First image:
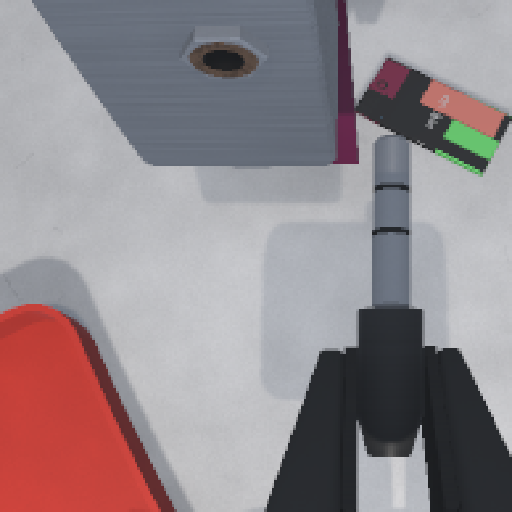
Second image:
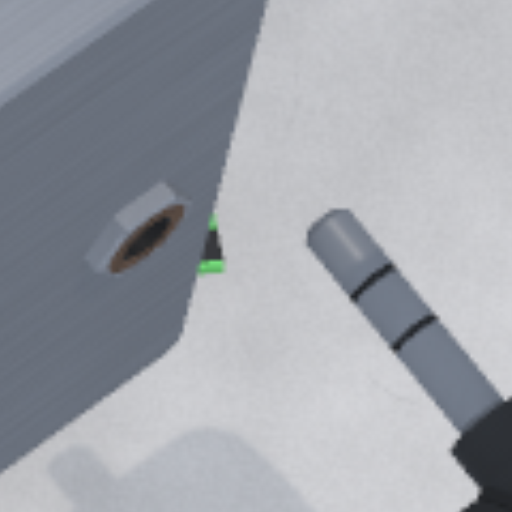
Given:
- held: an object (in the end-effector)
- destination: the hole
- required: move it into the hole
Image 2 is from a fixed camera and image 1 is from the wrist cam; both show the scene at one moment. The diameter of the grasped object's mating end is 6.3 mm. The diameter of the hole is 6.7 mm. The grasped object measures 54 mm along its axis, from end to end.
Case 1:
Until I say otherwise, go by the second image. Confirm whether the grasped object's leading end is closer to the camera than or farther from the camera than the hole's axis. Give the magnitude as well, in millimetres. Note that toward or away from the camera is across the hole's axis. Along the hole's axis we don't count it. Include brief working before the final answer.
The second image: tip at (322, 220), hole at (146, 238)
The first image: tip at (392, 138), hole at (223, 60)
Let g be the gap along the axis, d the offset away from the second image's camera, and s the offset to the right in the second image
s ≈ 15.9 mm
In the second image it looks 11.9 mm out along the axis: 0.96 g + 0.28 d = 11.9
In the first image it looks 30.3 mm across the axis (right is positive): 0.59 d + 0.81 s = 30.3
Solving: g = 3.8 mm, d = 29.5 mm
Answer: 29.5 mm farther

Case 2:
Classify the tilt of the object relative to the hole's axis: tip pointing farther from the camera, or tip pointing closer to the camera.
Closer

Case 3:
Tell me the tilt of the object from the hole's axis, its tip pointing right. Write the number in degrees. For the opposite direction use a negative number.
3
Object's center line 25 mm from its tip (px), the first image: (391, 280)
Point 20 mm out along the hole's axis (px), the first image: (212, 182)
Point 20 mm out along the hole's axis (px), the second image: (264, 370)
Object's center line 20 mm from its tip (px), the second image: (431, 354)
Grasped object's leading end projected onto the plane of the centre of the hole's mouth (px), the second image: (300, 196)
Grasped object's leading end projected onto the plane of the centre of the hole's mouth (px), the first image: (391, 118)

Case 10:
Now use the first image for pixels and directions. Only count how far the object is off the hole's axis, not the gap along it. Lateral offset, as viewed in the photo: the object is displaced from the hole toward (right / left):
Right
